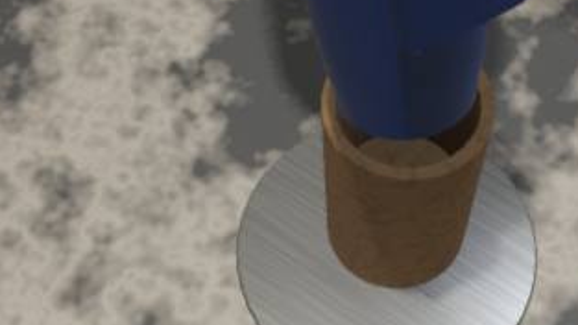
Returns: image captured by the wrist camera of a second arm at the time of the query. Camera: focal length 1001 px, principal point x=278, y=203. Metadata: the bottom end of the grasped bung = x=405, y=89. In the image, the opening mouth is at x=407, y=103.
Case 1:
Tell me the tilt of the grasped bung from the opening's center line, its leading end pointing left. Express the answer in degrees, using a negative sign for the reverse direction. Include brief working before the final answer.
Leading end at x=405, y=89
10 mm back along its center line: x=403, y=51
If it were straight, that would be at x=408, y=61
The difference has a component of 6.5 px left
At about 5.28 px/mm, that's 6.5 / 5.28 = 1.2 mm
Its upper end leans asin(1.2 / 10) = 7° that way, so its leading end points right
Answer: -7
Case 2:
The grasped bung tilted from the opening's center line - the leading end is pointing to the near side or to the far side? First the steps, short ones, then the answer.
Leading end at x=405, y=89
10 mm back along its center line: x=403, y=51
If it were straight, that would be at x=408, y=61
The difference has a component of 9.9 px to the far side
At about 4.42 px/mm, that's 9.9 / 4.42 = 2.2 mm
Its upper end leans asin(2.2 / 10) = 13° that way, so its leading end points to the near side
Answer: near side
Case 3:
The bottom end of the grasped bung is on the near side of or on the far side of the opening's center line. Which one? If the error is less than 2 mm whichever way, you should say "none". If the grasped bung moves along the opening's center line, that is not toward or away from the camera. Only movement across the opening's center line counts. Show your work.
Leading end at x=405, y=89, opening at x=407, y=103
Gap along the axis ≈ 29.2 mm
Pushed straight in, it lands at x=399, y=157
Its miss has a component of 55.2 px to the near side
Scale that way ≈ 3.82 px/mm
Offset = 55.2 / 3.82 = 14.5 mm
Answer: near side
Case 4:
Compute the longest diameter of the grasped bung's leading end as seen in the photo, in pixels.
140 px
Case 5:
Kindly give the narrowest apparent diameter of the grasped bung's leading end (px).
98 px
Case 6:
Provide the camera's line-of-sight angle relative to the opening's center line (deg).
31°
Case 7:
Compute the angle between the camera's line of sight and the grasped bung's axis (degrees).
45°
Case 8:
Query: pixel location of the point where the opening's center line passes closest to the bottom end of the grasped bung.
x=415, y=29
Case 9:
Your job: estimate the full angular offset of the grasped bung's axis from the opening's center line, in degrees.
15°
